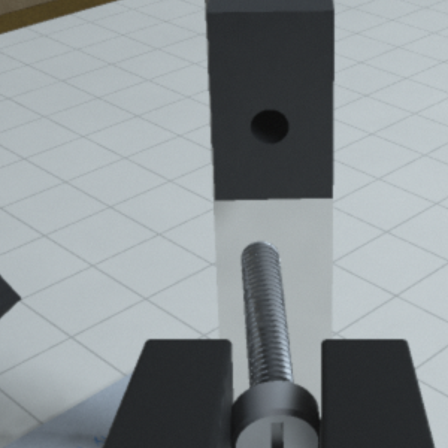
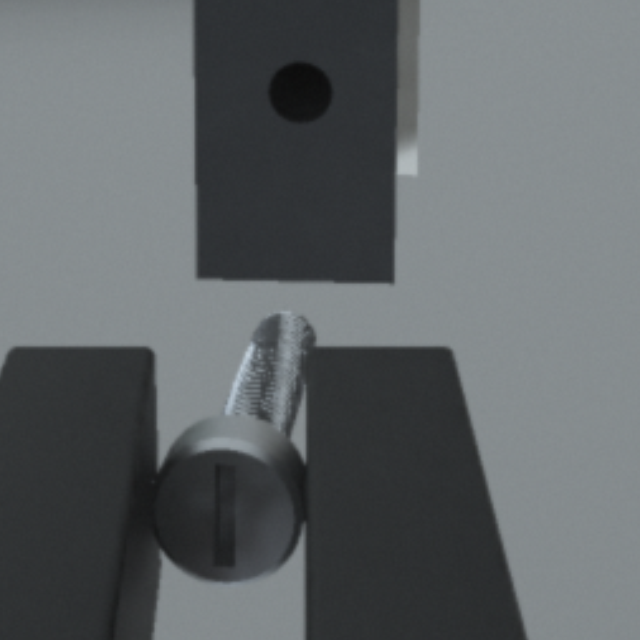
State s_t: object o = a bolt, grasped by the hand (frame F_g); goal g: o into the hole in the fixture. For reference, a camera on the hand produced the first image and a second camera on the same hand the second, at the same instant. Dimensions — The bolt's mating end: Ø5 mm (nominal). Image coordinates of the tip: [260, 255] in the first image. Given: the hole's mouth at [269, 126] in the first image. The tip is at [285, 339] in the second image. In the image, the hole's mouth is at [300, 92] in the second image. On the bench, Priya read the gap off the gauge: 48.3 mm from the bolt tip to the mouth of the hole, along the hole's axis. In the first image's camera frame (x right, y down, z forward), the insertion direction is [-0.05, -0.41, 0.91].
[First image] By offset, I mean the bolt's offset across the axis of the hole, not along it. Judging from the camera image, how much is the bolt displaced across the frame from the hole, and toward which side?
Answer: 1.6 mm toward the left
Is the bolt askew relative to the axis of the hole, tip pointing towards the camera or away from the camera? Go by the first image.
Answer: Towards
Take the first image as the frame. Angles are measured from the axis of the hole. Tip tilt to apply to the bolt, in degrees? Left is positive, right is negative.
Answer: -3°
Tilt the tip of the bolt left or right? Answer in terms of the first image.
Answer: Right
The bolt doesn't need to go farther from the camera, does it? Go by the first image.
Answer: Yes, it does.
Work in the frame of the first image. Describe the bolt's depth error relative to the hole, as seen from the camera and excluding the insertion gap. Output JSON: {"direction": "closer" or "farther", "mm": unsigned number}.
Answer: {"direction": "closer", "mm": 4.7}
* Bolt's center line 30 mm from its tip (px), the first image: [275, 431]
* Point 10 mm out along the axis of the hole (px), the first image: [270, 153]
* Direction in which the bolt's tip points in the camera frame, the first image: [-0.10, -0.49, 0.86]
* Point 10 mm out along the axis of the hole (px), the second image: [294, 124]
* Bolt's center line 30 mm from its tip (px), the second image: [229, 502]
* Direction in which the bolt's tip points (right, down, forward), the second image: [0.10, -0.13, 0.99]
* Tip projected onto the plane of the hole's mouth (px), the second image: [315, 136]
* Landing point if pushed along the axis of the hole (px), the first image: [259, 101]
